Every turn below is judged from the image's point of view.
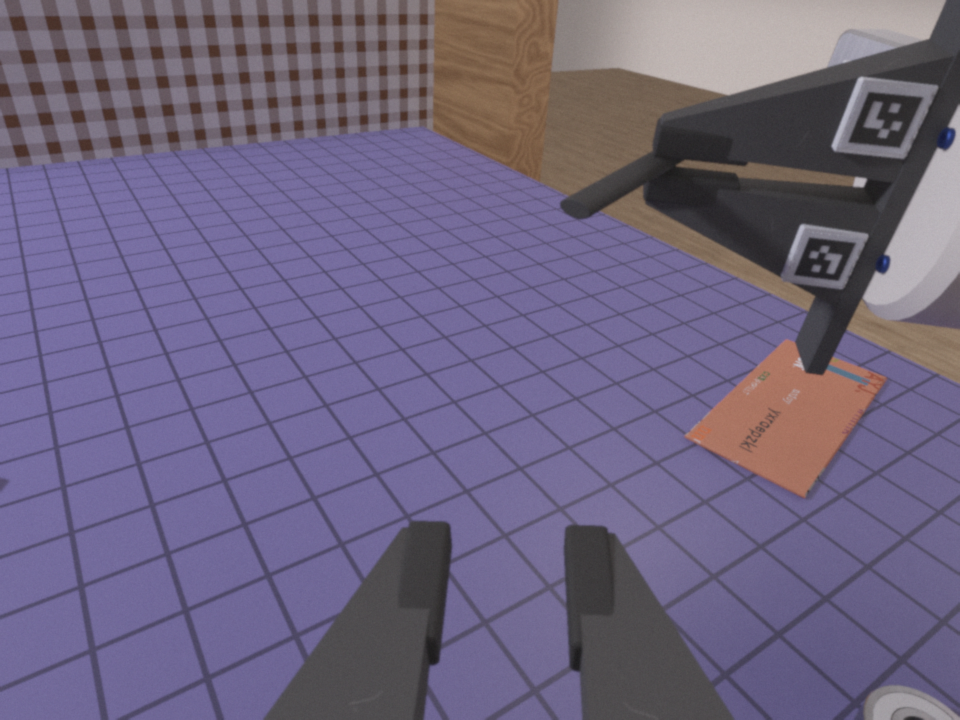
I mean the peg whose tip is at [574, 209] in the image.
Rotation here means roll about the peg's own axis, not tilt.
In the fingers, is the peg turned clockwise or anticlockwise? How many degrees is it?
Anticlockwise, 4°
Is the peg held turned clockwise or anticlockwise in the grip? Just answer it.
Anticlockwise
